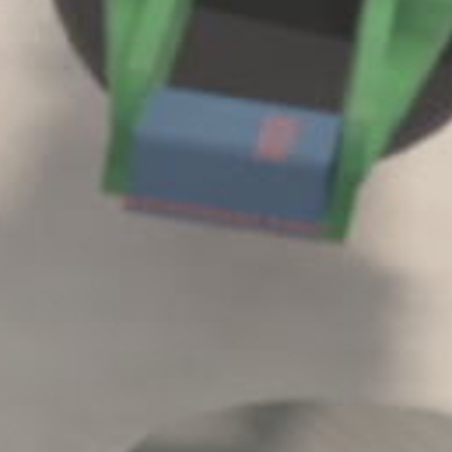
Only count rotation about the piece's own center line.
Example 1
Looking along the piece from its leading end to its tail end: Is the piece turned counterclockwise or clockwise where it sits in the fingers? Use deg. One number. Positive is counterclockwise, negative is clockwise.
4
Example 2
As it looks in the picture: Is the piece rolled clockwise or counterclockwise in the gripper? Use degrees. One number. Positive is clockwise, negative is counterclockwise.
-4
